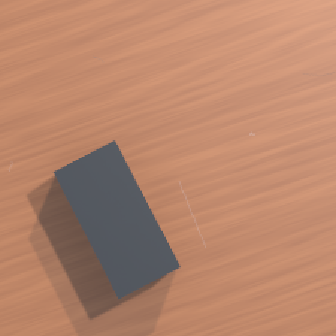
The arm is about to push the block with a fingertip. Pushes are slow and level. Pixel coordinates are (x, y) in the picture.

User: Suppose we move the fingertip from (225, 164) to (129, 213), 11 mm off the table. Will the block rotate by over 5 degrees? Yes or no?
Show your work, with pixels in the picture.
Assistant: In the picture, it goes mostly left.
The center of mass is at (116, 219).
The push's line passes through the center of mass.
Pushing left, through the center of mass, slides it with almost no turn.
Answer: No
